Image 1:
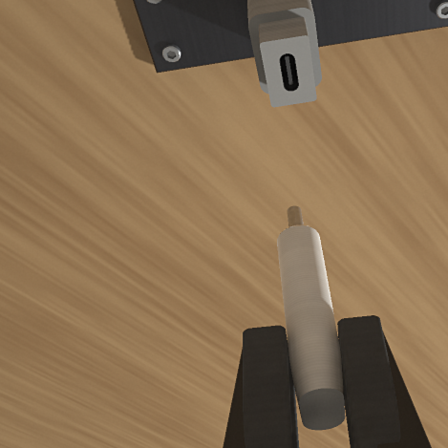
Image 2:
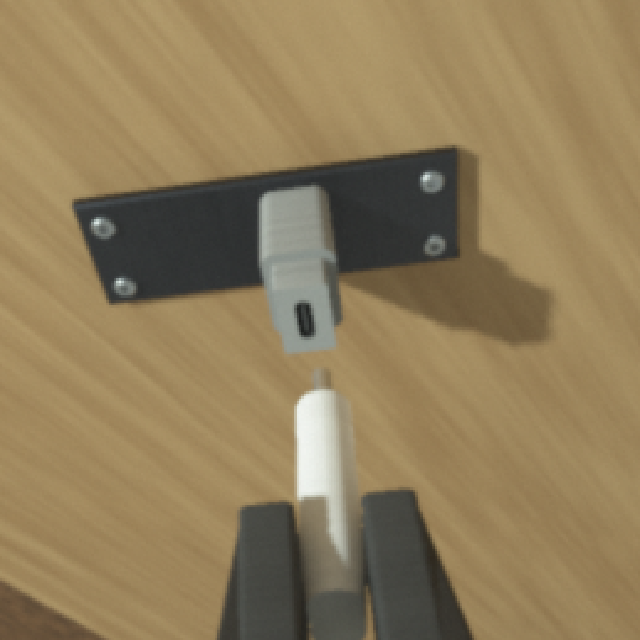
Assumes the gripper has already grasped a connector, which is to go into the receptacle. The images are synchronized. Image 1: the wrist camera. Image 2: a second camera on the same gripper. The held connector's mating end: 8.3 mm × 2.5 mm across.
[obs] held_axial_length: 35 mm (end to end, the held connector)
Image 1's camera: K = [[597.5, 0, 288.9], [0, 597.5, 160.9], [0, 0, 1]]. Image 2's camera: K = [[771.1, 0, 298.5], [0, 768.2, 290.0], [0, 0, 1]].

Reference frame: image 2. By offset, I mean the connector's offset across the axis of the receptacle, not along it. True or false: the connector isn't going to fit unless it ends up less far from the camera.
False
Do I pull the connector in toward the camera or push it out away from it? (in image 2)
Push it out away from the camera, 12 mm.
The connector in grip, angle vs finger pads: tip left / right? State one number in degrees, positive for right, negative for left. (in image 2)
2
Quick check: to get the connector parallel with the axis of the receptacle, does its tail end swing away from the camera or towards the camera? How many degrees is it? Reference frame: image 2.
1 degree away
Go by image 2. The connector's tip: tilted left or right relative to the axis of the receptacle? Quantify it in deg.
1 degree right
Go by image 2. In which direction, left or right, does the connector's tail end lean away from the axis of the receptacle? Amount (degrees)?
1 degree left
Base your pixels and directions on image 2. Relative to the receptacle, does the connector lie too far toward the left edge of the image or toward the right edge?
It lies too far toward the right edge.
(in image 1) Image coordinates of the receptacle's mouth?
[289, 72]
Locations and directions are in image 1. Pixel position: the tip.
[295, 221]
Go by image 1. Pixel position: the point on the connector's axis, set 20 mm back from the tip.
[309, 316]
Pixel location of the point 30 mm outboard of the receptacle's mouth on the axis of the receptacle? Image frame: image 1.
[303, 169]
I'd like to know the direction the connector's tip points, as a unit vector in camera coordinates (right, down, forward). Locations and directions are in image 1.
[-0.10, -0.65, 0.75]
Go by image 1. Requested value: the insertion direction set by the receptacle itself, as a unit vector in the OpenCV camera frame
[-0.08, -0.64, 0.77]
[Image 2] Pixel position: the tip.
[323, 387]
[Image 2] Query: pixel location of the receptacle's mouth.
[305, 320]
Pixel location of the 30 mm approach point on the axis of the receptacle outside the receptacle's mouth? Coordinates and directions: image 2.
[314, 448]
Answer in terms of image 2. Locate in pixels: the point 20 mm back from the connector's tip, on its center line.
[330, 504]
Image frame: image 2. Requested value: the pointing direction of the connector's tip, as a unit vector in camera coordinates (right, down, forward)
[-0.02, -0.61, 0.80]
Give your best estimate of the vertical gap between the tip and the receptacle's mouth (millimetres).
29
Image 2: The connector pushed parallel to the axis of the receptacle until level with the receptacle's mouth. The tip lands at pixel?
[312, 264]
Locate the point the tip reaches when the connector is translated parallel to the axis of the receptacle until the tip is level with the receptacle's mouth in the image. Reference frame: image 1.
[283, 123]
